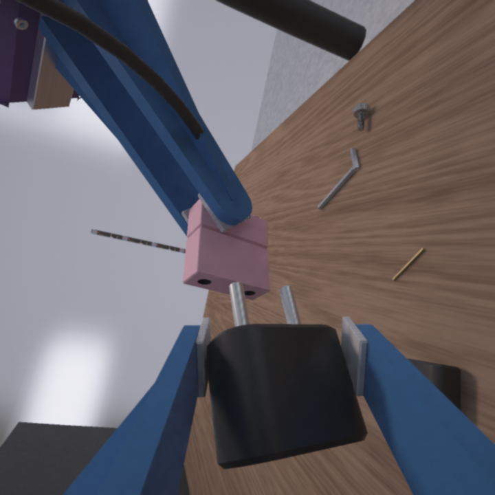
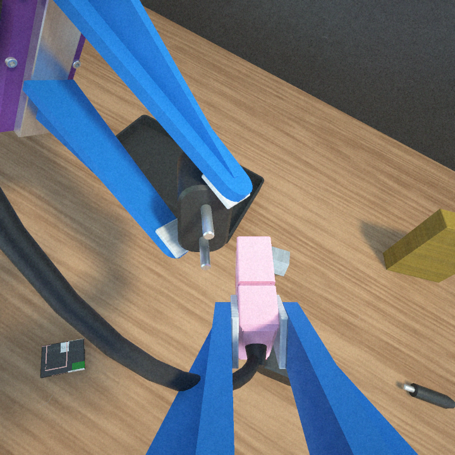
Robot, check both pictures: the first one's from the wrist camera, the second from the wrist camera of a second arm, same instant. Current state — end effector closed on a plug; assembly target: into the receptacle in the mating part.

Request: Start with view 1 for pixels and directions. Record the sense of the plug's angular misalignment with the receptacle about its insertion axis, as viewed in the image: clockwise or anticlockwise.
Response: anticlockwise

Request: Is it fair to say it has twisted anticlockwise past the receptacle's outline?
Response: Yes

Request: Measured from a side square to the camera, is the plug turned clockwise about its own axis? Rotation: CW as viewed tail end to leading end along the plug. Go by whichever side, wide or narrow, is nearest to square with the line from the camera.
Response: Yes

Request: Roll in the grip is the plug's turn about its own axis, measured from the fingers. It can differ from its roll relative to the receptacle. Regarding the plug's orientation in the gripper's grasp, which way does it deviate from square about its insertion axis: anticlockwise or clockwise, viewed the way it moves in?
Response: Clockwise

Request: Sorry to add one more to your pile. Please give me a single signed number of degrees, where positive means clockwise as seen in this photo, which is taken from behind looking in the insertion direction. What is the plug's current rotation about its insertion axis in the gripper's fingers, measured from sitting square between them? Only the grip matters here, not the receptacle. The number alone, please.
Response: 28

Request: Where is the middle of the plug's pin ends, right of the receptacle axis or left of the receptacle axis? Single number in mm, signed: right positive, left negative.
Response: 11.7

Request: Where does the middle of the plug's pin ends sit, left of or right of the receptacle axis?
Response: Right

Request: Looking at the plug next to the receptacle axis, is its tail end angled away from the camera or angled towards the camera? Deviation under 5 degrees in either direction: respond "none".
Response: none

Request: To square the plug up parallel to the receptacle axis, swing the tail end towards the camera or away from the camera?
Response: Away

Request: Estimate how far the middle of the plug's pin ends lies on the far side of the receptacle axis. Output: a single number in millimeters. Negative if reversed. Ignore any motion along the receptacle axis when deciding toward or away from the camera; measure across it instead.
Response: -12.8

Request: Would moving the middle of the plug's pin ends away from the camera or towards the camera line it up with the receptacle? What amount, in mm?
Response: Away, 12.8 mm
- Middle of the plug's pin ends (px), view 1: (261, 285)
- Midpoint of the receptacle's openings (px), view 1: (227, 287)
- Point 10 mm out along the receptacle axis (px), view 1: (226, 314)
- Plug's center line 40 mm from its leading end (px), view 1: (290, 421)
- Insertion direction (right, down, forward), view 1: [-0.01, -0.87, 0.49]
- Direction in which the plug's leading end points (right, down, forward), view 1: [-0.17, -0.85, 0.50]
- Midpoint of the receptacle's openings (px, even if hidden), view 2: (251, 259)
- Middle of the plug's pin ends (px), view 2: (207, 253)
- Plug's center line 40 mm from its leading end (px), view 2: (201, 191)
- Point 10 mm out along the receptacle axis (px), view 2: (249, 238)
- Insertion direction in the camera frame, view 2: [0.00, 0.79, -0.62]
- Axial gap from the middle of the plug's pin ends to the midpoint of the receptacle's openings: 4.7 mm
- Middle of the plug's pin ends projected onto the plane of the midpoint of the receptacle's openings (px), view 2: (206, 263)
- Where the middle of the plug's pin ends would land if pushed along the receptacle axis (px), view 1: (261, 272)

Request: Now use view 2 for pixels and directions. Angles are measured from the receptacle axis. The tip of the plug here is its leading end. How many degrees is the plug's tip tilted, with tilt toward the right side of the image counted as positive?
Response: 7°

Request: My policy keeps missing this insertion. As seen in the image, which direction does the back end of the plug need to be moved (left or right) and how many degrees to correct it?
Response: Right, 7 degrees
